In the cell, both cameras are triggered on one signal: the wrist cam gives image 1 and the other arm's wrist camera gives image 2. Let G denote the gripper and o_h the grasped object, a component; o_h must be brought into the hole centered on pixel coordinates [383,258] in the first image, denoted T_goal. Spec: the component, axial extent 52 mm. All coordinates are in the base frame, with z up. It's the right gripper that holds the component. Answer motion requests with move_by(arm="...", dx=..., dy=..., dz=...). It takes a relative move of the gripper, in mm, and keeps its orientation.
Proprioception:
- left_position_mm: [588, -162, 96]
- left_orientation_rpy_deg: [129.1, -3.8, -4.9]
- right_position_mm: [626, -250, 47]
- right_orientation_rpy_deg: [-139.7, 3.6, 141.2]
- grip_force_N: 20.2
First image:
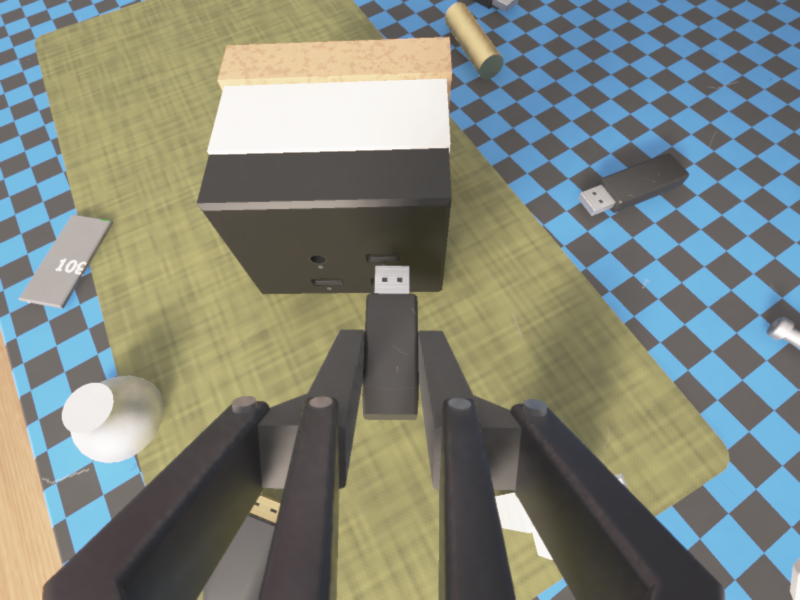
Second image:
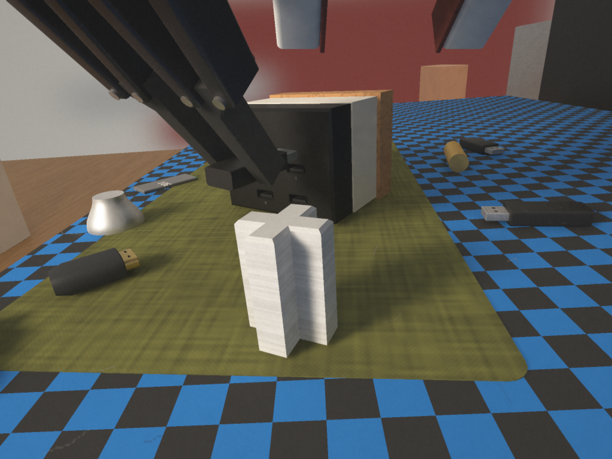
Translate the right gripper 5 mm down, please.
move_by(arm="right", dx=0, dy=0, dz=-5)
